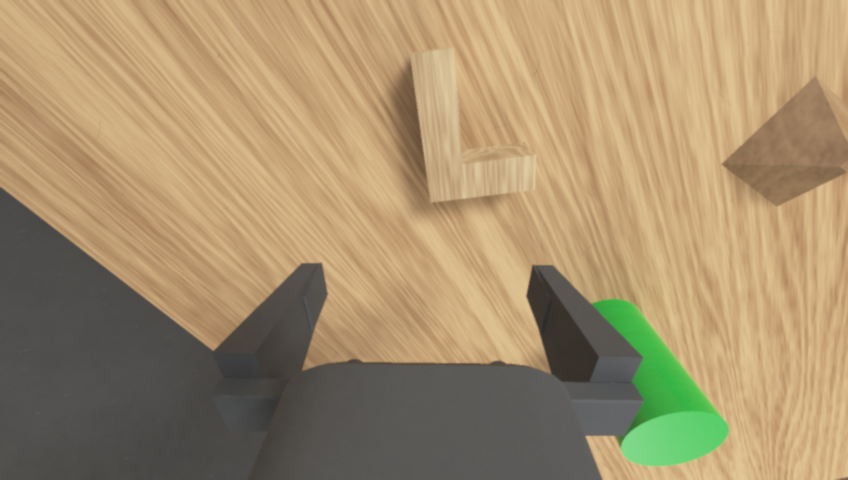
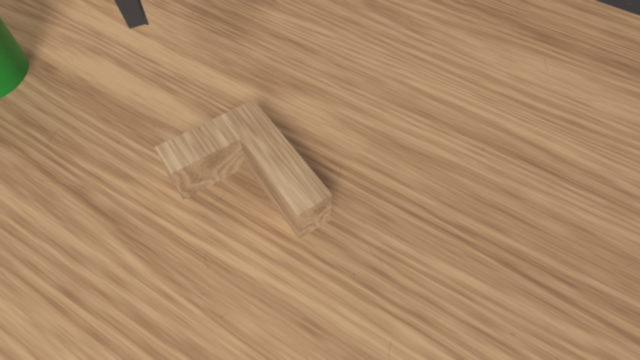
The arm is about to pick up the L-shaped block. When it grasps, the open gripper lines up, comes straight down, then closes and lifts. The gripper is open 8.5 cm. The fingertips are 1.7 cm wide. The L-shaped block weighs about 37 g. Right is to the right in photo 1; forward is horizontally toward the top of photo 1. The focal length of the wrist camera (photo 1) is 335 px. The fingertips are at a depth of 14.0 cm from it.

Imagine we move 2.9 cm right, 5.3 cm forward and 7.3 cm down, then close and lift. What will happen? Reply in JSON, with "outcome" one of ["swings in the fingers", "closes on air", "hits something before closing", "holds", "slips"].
{"outcome": "holds"}

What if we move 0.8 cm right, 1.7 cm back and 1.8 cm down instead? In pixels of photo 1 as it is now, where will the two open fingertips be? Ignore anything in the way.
(357, 283) and (531, 285)

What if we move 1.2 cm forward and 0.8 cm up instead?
(314, 266) and (539, 268)

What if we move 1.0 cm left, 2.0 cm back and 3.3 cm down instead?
(329, 270) and (488, 271)
